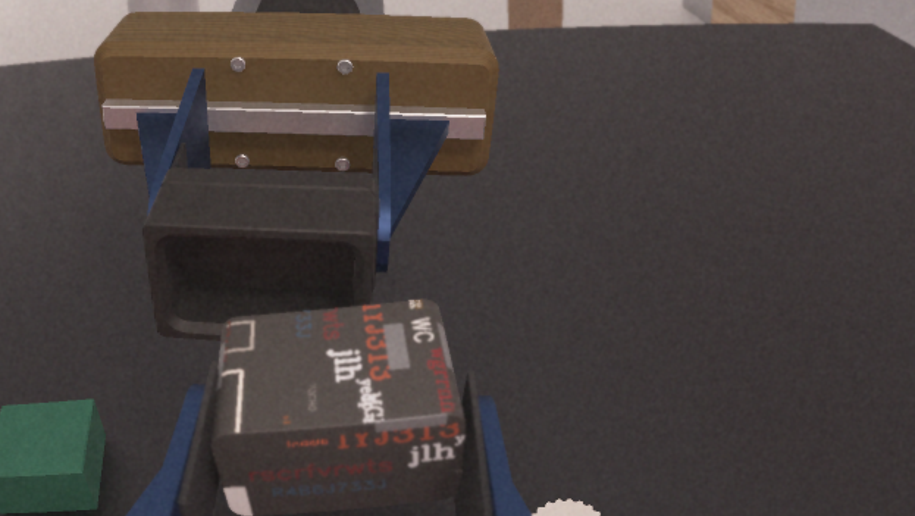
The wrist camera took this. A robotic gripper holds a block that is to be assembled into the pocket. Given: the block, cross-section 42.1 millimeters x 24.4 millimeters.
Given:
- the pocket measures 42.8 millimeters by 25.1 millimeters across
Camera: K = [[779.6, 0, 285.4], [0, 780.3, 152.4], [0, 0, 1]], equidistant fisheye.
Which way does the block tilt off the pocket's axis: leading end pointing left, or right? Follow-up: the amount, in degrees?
left, 4.8 degrees

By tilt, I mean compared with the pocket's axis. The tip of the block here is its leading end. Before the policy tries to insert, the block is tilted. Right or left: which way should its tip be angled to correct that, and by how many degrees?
Right, 4.8 degrees

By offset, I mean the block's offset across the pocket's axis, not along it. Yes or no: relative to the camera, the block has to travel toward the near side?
No

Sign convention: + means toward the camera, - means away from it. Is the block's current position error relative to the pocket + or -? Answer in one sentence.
The error is +.

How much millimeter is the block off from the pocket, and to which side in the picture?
17.5 mm to the right

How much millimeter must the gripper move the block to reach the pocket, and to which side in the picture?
17.5 mm to the left

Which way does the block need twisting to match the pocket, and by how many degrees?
Clockwise, 6.0°

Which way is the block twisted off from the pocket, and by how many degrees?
Counterclockwise, 6.0°

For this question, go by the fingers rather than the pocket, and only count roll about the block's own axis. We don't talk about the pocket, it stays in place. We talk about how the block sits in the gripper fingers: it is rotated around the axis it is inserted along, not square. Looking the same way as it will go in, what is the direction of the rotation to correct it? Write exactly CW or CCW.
CW
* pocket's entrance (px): x=258, y=290
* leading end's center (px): x=334, y=354
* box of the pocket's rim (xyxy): [161, 240, 355, 335]
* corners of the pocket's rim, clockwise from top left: x=161, y=240, x=355, y=248, x=351, y=335, x=172, y=325
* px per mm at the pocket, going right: 4.4
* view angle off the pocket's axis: 39.4 degrees
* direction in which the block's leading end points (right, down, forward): [0.00, -0.49, 0.87]
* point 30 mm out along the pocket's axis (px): x=241, y=384
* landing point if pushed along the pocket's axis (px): x=338, y=282
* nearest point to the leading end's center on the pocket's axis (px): x=245, y=361
